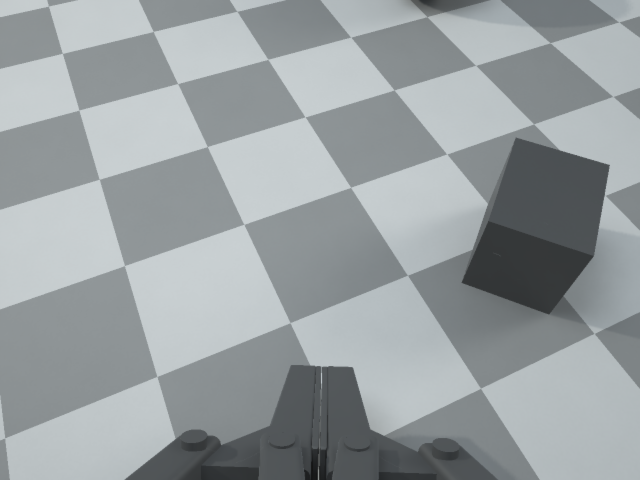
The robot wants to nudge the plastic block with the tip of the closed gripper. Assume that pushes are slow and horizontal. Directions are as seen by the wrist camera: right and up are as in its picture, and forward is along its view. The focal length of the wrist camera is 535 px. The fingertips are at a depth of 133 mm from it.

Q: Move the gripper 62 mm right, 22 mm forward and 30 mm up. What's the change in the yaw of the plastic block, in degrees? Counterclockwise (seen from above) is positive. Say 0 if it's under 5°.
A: 22

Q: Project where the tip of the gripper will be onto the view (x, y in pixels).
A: [535, 272]

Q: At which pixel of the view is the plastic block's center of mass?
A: [532, 226]
